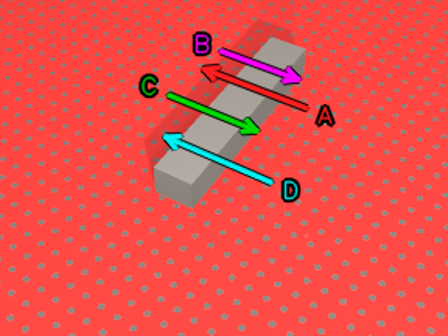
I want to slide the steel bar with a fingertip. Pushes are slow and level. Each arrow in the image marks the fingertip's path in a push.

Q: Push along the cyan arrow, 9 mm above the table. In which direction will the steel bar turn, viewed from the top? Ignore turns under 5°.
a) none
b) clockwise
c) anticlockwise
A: b
